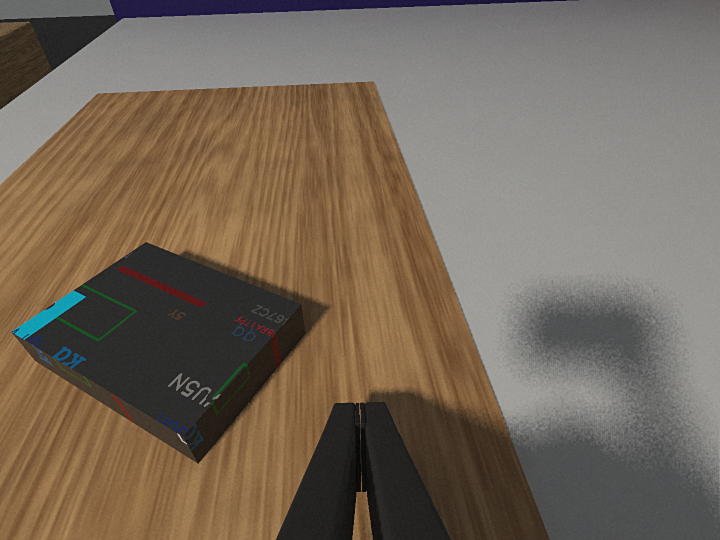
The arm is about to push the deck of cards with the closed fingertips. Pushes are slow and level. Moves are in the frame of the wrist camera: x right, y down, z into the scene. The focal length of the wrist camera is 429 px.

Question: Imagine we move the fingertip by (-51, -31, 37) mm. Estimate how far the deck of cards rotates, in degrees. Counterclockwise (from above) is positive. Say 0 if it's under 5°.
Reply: 14

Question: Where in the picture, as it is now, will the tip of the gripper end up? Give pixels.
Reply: (236, 324)

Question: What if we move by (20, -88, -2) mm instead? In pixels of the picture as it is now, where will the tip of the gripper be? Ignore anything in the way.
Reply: (422, 161)
